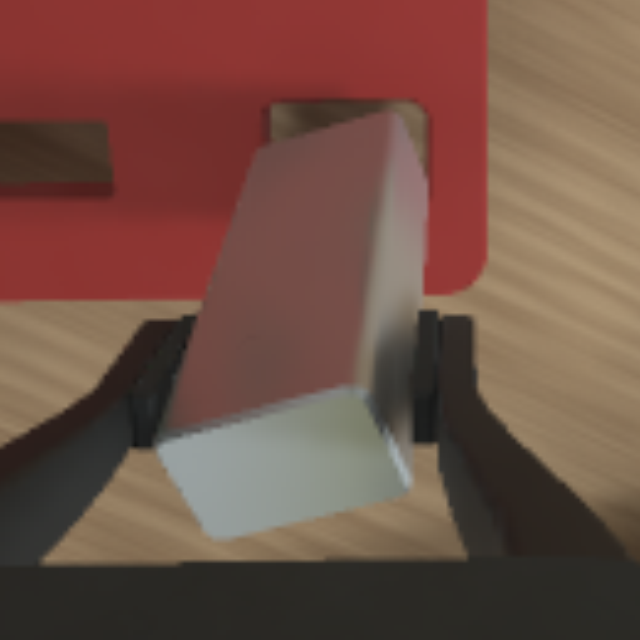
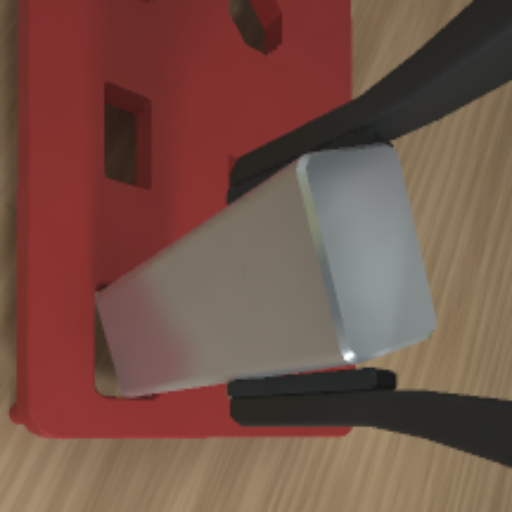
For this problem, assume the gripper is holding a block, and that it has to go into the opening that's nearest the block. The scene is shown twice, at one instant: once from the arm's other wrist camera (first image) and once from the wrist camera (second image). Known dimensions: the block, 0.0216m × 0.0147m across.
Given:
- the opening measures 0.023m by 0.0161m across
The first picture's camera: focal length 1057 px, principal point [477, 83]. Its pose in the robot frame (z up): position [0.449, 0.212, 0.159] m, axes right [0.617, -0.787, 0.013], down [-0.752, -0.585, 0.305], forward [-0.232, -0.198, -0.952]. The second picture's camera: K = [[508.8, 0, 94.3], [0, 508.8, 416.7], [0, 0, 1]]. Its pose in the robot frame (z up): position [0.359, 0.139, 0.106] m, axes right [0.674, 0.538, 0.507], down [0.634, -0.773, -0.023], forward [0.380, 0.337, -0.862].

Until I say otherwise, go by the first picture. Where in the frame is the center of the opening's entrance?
[345, 156]
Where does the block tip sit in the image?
[342, 170]
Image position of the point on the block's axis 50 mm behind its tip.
[289, 438]
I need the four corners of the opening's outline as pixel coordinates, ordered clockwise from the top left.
[261, 104], [425, 102], [427, 207], [268, 209]
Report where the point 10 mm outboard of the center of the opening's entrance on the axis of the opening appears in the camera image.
[337, 184]
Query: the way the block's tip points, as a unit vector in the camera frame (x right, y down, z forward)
[-0.01, -0.45, 0.90]
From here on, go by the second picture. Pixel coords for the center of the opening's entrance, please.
[129, 341]
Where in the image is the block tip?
[139, 338]
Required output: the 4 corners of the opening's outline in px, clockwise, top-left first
[96, 281], [159, 292], [159, 398], [96, 395]
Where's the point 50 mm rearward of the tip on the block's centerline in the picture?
[343, 261]
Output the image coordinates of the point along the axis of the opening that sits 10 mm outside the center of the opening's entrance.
[158, 334]
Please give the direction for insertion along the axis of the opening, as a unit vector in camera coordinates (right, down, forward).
[-0.51, 0.02, 0.86]
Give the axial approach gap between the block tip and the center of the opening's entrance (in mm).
4 mm
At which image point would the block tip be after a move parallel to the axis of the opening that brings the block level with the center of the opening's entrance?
[127, 341]
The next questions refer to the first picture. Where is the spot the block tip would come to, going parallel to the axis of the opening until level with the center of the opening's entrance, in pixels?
[345, 159]
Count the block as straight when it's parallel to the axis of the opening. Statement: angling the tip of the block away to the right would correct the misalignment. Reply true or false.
true
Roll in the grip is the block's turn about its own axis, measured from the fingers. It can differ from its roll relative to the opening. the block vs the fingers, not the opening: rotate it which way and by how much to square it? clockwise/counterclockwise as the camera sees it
clockwise, 17°
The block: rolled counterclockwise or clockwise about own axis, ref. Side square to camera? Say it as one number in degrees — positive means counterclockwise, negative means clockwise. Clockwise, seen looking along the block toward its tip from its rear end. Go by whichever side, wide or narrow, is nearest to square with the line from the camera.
+31
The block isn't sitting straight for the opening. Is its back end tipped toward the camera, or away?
Away
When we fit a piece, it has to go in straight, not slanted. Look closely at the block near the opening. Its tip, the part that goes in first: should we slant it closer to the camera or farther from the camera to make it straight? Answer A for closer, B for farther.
B
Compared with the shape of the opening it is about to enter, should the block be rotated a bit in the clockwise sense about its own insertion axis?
Yes
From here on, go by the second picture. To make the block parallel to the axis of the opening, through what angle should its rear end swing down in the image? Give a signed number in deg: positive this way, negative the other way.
+3
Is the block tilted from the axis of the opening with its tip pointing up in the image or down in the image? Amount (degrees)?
Down, 3°
